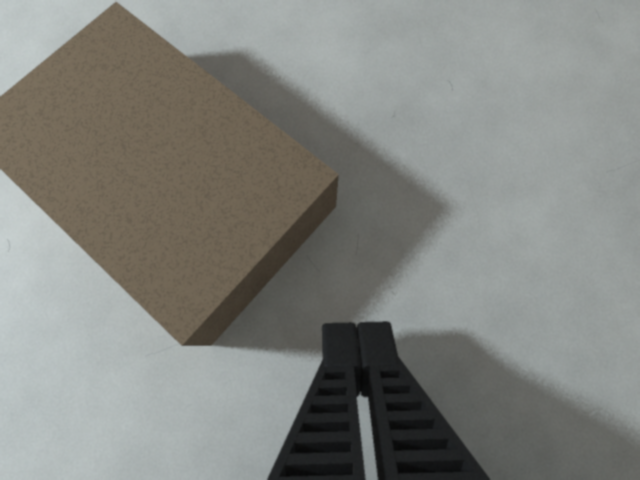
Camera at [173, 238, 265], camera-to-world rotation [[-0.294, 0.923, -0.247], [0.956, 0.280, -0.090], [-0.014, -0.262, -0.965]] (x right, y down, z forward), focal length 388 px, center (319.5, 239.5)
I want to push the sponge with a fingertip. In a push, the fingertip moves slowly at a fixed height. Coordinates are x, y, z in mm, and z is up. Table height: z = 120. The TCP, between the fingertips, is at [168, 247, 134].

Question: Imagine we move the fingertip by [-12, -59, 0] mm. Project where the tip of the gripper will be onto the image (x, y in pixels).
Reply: [202, 254]

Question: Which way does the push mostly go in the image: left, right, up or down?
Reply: left

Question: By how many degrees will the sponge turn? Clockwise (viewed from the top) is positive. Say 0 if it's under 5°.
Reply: 12

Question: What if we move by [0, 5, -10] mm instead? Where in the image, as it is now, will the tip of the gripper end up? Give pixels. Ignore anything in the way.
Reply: [366, 342]
